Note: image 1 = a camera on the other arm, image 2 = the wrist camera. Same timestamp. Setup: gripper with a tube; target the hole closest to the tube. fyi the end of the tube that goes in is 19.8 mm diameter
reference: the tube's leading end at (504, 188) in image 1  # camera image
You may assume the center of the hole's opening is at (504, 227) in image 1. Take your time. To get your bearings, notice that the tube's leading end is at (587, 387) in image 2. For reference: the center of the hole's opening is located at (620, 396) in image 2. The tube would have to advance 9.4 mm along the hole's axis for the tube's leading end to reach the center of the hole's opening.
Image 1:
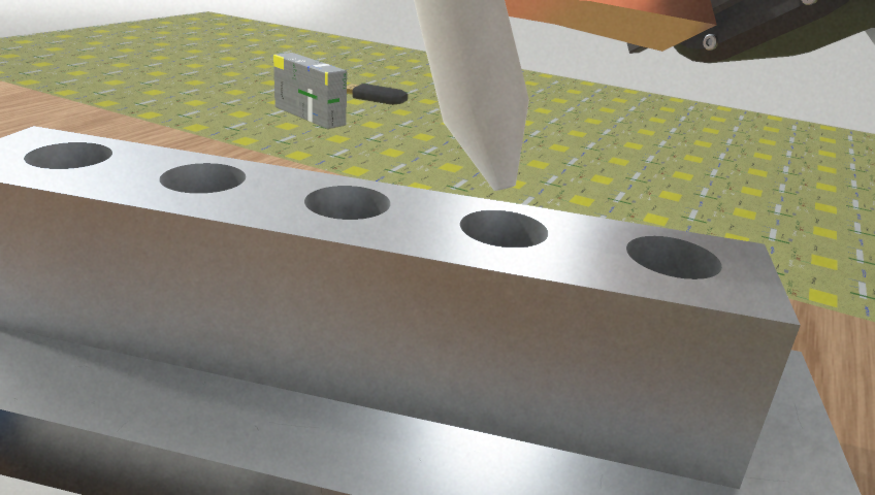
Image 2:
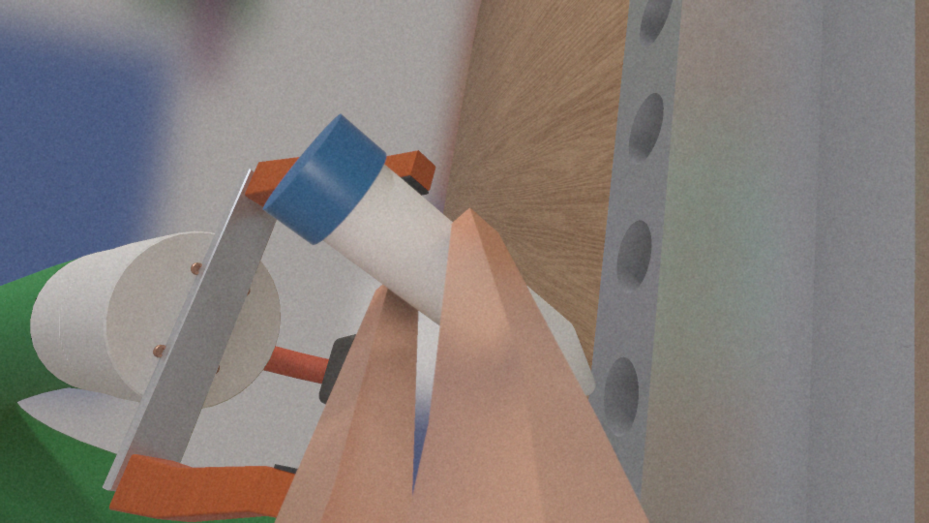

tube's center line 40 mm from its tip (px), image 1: (462, 15)
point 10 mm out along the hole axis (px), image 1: (509, 187)
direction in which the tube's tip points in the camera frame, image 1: [0.24, 0.97, -0.02]
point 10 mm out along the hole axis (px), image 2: (584, 390)
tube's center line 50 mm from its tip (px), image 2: (450, 278)
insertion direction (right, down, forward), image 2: [0.98, 0.17, 0.12]
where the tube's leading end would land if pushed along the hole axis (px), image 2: (621, 392)
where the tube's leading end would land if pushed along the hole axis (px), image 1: (499, 225)
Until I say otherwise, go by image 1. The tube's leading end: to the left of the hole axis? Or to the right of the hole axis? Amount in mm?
left, 1.0 mm
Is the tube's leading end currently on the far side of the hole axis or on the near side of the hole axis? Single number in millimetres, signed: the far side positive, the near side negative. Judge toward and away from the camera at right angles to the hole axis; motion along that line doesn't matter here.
+0.8
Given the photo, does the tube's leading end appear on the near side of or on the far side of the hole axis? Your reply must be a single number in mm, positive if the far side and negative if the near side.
+0.8
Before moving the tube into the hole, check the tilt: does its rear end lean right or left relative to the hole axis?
left
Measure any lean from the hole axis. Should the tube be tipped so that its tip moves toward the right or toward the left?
Its tip should move toward the left.
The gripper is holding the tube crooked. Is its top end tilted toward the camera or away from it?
away
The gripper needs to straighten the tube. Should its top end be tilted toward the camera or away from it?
toward
